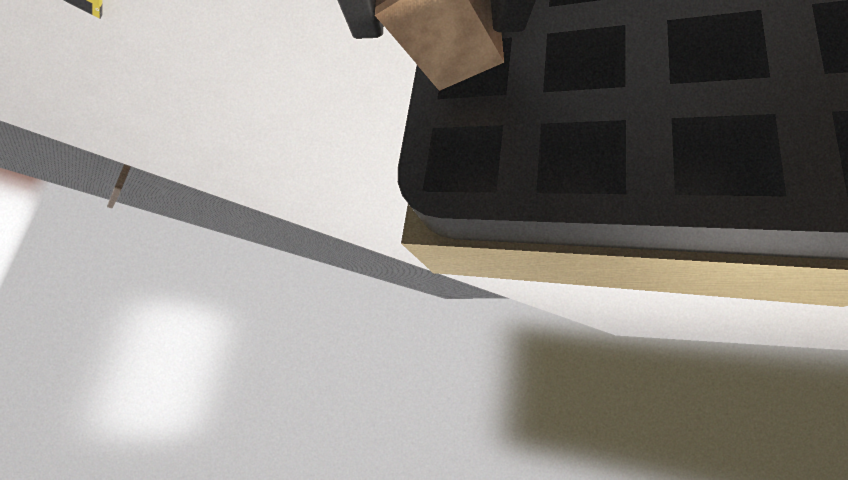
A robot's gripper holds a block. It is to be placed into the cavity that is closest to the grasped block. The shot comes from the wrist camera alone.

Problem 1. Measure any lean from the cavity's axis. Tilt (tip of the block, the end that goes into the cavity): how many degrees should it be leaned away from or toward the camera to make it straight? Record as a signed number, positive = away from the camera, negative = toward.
2°

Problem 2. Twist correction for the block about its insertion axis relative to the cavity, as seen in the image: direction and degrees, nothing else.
clockwise 9°

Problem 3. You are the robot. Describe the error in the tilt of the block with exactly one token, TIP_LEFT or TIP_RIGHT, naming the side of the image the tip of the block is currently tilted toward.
TIP_RIGHT
